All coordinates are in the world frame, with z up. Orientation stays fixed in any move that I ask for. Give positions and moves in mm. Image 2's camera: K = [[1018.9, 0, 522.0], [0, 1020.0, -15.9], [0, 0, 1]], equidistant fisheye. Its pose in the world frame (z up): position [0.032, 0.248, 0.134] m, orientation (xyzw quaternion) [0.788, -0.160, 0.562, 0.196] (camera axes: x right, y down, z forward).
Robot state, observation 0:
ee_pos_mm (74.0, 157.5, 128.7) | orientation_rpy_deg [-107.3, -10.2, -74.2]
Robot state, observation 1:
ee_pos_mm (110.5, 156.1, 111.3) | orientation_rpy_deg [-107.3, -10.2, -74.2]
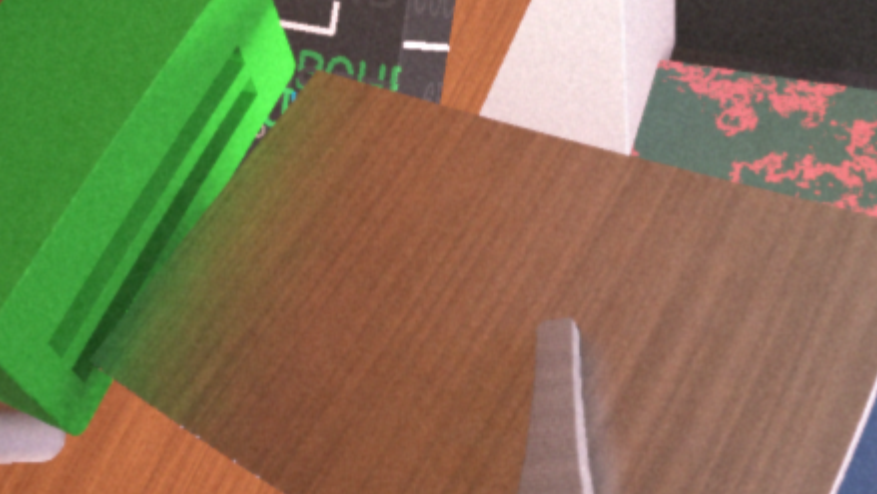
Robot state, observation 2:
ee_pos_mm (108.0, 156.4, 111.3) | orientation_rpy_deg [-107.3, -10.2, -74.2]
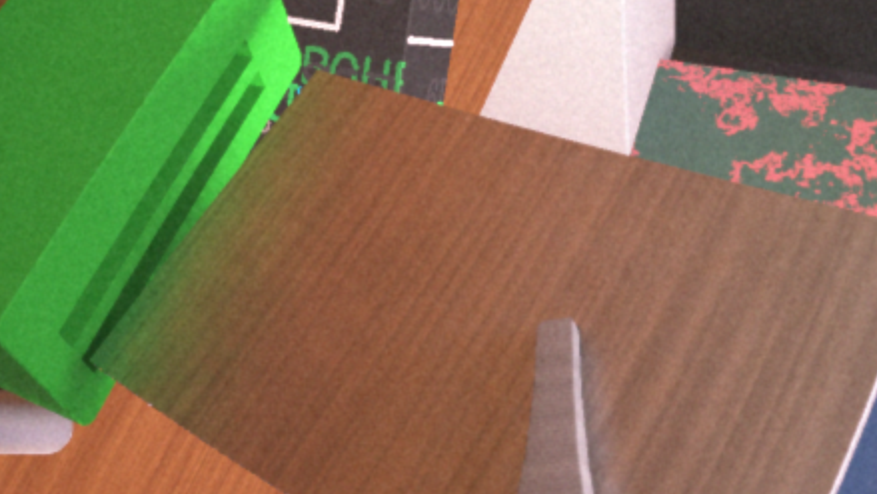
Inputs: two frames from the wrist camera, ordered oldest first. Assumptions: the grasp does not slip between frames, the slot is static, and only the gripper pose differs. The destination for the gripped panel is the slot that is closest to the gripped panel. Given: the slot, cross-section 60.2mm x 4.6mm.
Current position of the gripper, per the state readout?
(108.0, 156.4, 111.3)
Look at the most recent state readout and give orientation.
[-107.3, -10.2, -74.2]
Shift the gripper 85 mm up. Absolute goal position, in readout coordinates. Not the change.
(108.0, 156.4, 196.3)
